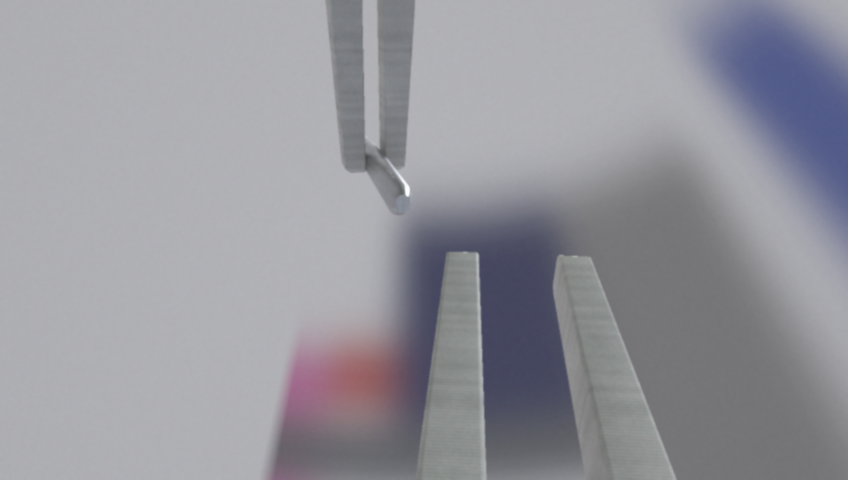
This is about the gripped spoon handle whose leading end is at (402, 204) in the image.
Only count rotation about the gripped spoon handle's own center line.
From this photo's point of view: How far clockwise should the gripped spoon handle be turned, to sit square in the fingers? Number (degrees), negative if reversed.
-4
